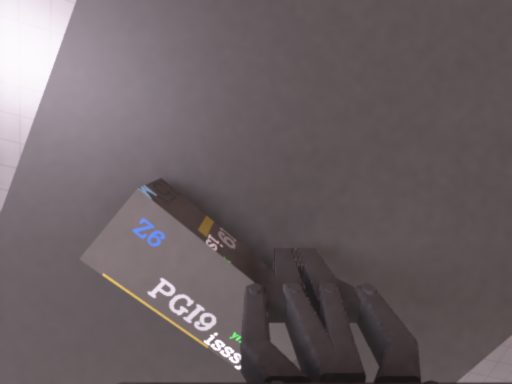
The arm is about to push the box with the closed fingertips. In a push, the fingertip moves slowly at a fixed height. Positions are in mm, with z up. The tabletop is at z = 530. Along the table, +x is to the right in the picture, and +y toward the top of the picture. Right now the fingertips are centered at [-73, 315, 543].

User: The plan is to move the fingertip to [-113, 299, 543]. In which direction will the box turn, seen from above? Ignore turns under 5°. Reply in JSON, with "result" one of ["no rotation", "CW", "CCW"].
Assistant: {"result": "no rotation"}
